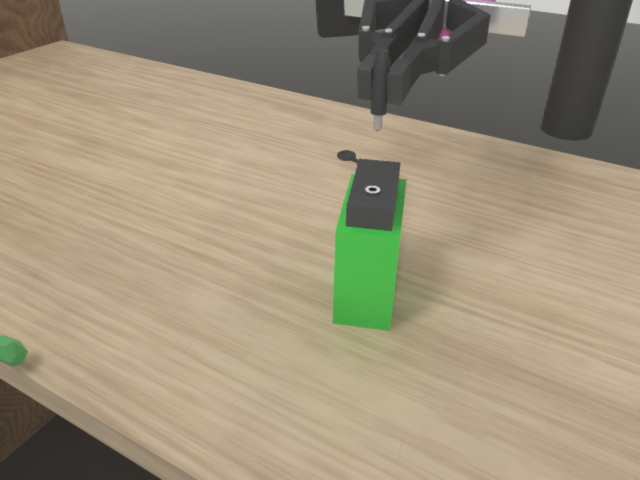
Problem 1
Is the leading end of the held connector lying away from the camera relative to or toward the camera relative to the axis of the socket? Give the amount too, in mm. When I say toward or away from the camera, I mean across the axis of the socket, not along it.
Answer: toward, 0.1 mm

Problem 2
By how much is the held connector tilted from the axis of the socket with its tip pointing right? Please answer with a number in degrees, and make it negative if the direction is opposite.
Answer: 0
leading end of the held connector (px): (377, 129)
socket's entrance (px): (372, 189)
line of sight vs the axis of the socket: 60°
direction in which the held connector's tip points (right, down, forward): [-0.01, 0.81, 0.58]
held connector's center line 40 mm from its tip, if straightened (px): (382, 64)
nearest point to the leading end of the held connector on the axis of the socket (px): (377, 129)
